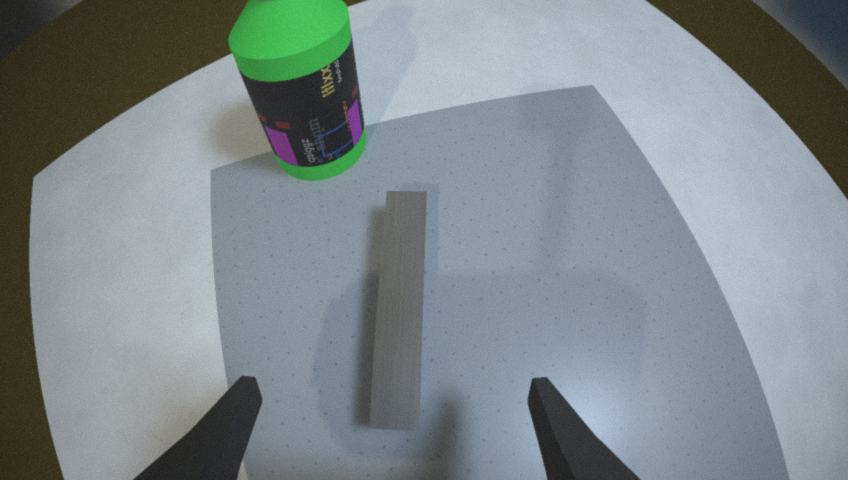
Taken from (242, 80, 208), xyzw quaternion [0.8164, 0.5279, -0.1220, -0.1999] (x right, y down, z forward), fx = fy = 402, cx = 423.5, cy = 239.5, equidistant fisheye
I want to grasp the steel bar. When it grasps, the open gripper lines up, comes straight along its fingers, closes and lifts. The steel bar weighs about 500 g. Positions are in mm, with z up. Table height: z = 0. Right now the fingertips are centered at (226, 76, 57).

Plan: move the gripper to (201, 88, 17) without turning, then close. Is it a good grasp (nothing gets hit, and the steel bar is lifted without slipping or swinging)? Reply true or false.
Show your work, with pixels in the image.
Open fingertips: (294, 342) and (505, 342)
Their height above the table: 17 mm
Way in: clear.
The fingers overlap it by 18 mm from their tips.
Width at the pads: 22 mm
Once gripped, the pads press on it head-on.
Weight: about 500 g
Center of mass: (401, 306)
The pads can hold that.
Answer: true

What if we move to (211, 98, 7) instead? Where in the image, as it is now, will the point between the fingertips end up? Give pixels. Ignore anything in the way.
(427, 359)

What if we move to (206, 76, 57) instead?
(371, 347)

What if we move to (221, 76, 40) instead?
(388, 385)

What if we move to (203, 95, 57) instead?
(412, 321)

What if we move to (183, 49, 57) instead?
(289, 318)

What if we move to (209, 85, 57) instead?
(394, 345)

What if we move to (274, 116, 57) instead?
(543, 459)

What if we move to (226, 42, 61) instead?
(304, 426)
